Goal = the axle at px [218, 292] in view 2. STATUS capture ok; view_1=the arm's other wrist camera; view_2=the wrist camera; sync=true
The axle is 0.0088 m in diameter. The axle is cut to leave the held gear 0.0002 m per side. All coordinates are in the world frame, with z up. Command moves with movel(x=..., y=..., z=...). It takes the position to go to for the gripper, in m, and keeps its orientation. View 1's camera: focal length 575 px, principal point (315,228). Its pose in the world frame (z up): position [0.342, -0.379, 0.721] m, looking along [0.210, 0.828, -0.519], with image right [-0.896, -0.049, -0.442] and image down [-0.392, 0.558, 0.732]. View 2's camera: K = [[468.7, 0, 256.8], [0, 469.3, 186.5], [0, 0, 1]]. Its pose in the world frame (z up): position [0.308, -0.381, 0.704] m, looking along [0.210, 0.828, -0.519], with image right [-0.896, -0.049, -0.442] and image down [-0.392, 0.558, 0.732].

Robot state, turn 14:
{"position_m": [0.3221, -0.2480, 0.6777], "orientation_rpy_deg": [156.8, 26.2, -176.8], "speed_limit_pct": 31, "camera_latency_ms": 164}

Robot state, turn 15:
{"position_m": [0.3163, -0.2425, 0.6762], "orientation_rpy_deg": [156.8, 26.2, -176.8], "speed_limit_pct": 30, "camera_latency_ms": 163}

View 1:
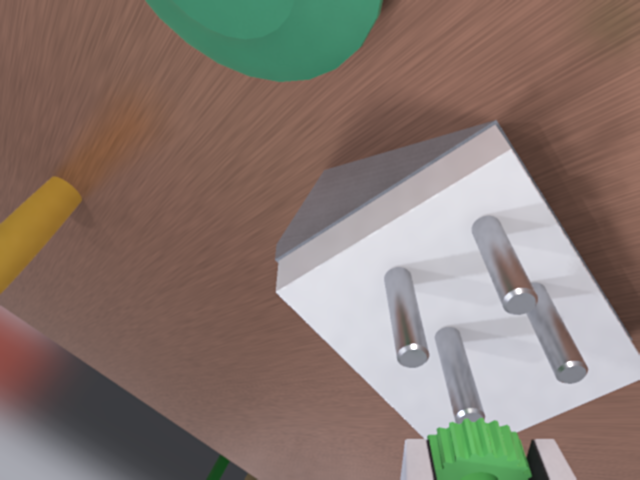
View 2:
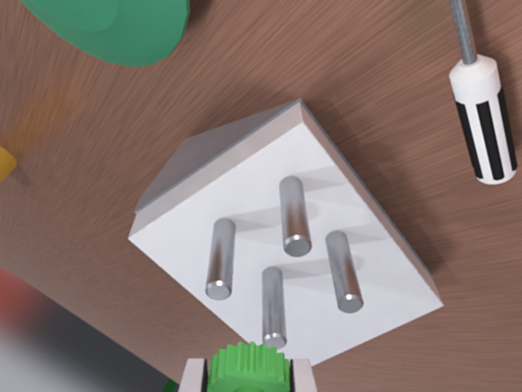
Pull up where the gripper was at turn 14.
[0.3221, -0.2480, 0.6777]
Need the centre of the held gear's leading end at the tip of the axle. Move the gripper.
movel(x=0.3362, y=-0.2379, z=0.6593)
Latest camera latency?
163 ms
